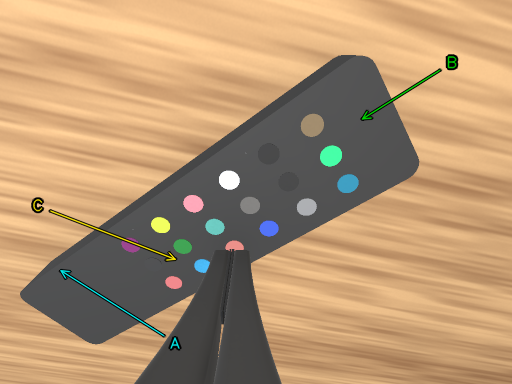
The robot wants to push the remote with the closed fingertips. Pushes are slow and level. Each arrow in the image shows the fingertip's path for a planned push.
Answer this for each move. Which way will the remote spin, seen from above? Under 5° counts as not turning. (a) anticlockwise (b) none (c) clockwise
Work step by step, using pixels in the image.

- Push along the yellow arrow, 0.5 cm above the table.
Center of mass: (195, 228)
Path: (50, 210) to (175, 259)
Looking along the push, its line passes 2.3 cm right of the center of mass.
Pushing on the right turns it counterclockwise.
Answer: a
